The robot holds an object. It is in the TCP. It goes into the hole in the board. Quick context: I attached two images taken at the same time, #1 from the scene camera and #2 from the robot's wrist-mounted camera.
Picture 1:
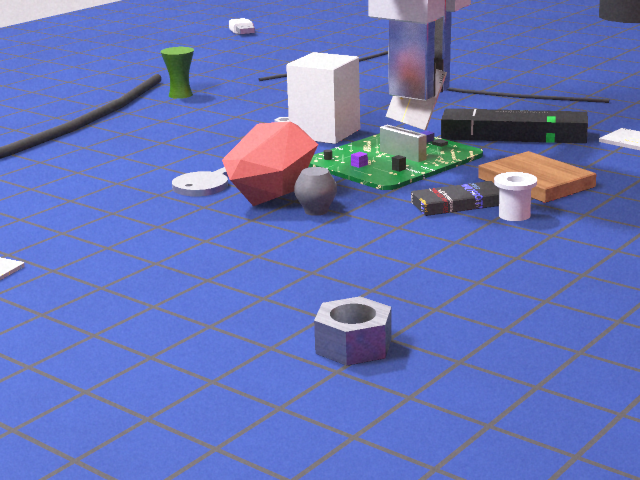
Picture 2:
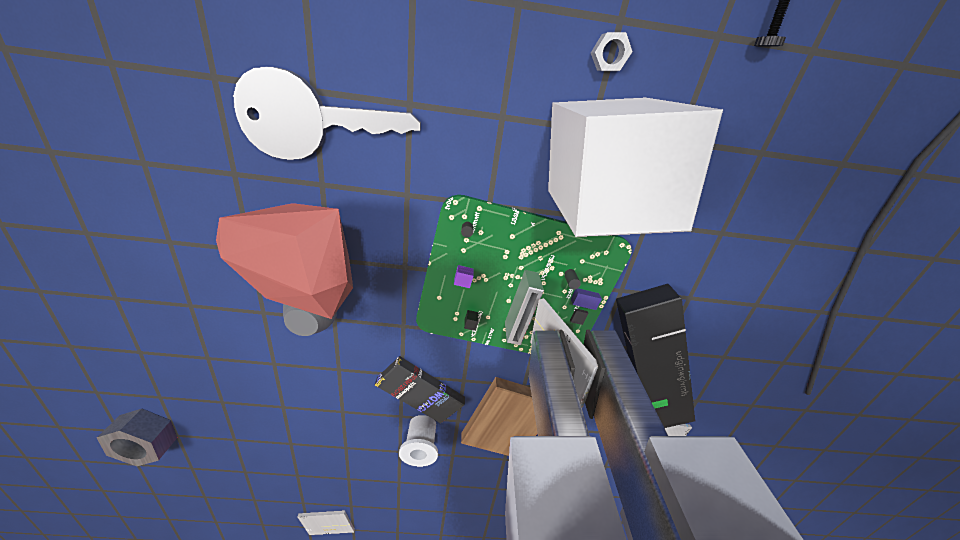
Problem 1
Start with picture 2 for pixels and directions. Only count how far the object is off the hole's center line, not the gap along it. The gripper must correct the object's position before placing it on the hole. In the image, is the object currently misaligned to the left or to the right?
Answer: To the right
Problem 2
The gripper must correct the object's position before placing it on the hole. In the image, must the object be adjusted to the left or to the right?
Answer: To the left
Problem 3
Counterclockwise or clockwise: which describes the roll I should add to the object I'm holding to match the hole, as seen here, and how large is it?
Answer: Clockwise, 15°.
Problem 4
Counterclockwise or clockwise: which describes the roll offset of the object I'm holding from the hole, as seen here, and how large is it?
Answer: Counterclockwise, 15°.
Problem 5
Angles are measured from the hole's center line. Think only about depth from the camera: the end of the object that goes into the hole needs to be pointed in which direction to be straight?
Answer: Away from the camera
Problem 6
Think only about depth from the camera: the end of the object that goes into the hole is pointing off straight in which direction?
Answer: Toward the camera
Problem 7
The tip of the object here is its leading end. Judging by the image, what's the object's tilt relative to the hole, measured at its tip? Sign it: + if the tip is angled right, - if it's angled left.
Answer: -21°
